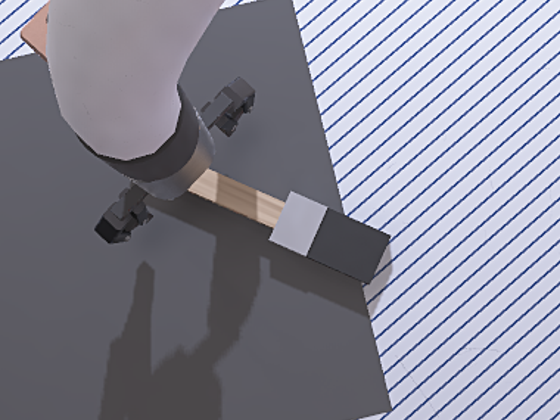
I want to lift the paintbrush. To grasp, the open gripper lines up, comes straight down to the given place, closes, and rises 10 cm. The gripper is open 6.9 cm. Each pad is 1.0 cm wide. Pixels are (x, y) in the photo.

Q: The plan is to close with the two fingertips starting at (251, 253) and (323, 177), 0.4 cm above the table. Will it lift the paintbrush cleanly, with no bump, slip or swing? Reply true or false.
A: true
